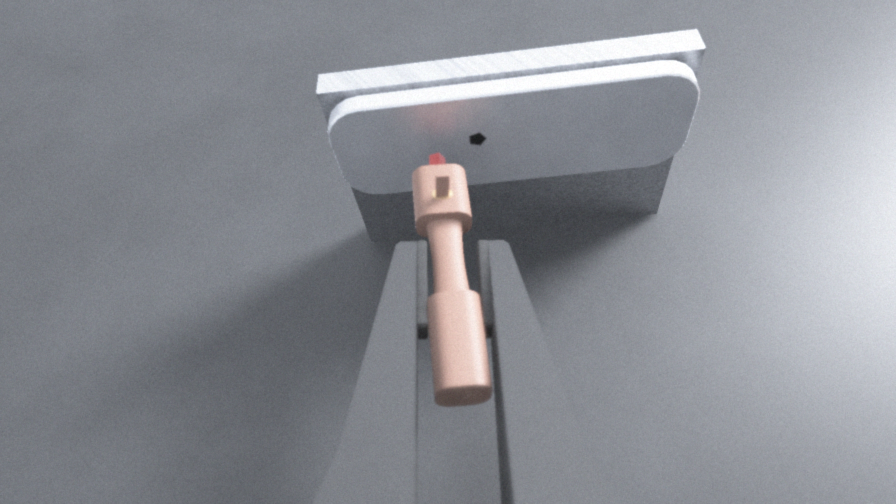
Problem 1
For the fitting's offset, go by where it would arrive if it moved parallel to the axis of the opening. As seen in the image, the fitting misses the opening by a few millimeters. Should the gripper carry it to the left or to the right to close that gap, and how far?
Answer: To the right, 8.8 mm
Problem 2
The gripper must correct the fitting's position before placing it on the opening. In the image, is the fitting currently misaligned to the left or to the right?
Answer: To the left
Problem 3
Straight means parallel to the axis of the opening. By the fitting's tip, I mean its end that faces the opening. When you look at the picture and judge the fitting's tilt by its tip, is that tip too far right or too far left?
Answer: The tip is too far left.
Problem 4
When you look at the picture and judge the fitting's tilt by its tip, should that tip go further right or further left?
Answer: The tip should go further right.
